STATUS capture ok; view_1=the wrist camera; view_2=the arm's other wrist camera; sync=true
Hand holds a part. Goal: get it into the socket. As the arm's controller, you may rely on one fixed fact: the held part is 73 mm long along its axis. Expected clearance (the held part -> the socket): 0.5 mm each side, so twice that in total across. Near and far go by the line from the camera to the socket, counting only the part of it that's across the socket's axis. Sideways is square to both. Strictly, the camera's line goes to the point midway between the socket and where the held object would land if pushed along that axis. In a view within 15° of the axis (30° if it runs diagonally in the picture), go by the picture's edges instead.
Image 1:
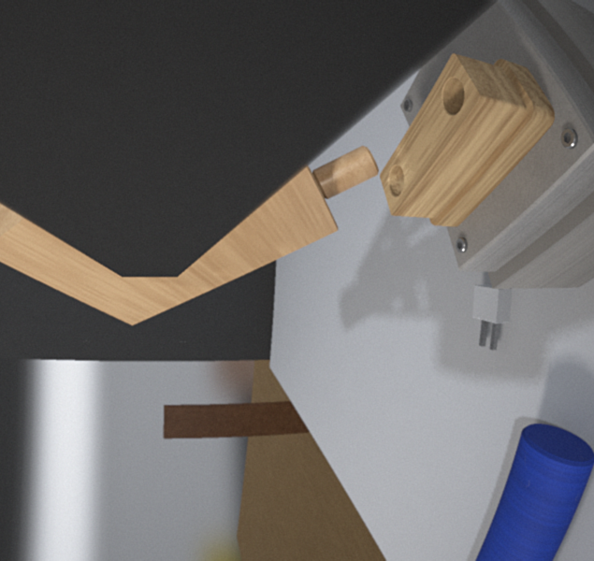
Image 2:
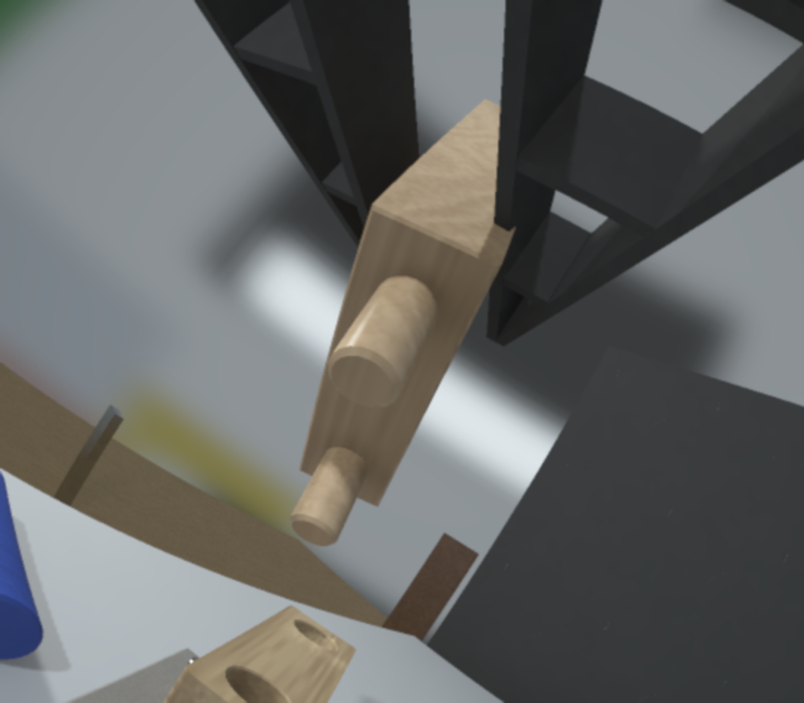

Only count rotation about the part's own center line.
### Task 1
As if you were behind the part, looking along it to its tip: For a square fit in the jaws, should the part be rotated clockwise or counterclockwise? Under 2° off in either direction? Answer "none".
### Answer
clockwise
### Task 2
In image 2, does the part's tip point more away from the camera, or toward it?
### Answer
toward
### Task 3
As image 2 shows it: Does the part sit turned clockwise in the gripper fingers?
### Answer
yes
